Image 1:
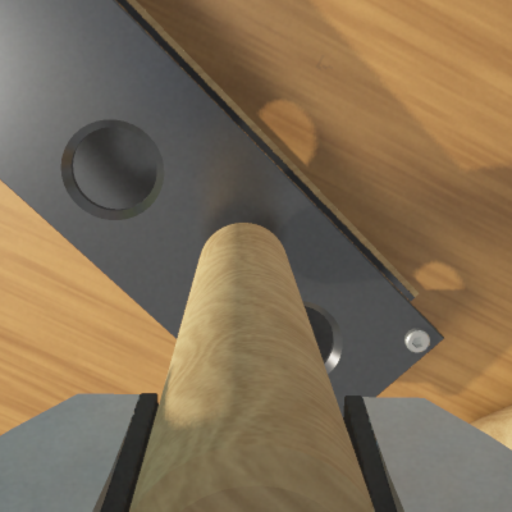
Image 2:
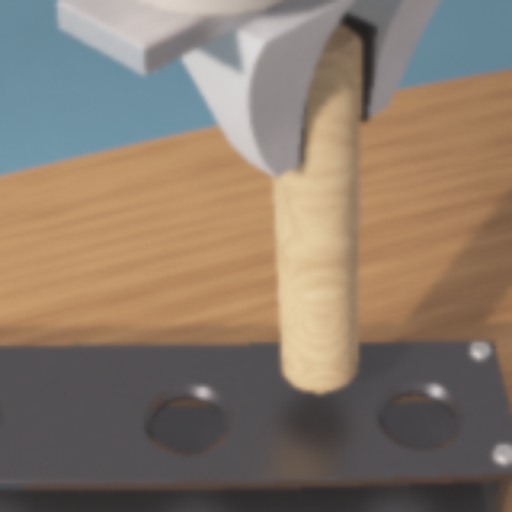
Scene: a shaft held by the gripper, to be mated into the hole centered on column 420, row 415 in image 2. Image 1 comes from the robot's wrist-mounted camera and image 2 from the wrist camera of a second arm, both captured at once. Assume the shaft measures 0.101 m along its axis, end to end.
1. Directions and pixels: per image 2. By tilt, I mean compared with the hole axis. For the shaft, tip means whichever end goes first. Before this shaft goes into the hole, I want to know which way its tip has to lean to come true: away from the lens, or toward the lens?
Away from the lens
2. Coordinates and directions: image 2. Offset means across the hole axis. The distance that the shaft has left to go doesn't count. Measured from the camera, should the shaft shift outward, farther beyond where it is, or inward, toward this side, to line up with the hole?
Inward
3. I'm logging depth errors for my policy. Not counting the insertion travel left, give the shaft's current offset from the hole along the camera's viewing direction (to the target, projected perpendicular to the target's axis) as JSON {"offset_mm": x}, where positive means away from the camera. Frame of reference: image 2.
{"offset_mm": 2}
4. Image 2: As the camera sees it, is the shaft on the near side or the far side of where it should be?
the far side
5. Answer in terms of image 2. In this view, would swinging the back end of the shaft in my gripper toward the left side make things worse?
Yes
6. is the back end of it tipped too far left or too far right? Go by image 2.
left
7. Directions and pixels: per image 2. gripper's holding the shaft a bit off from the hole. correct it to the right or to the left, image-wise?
to the right
